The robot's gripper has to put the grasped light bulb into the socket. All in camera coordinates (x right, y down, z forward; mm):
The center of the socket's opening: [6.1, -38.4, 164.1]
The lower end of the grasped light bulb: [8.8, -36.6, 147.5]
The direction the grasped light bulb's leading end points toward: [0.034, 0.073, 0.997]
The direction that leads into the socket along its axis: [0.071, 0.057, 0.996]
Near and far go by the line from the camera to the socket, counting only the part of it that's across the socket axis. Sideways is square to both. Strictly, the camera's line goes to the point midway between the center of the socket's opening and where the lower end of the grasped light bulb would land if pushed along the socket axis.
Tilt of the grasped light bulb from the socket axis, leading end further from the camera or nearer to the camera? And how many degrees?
0.7 deg nearer

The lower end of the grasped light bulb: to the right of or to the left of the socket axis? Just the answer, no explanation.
right

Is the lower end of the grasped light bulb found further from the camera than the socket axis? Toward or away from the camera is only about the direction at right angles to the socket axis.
no

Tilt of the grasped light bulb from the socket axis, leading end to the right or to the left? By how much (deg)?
2.2 deg left
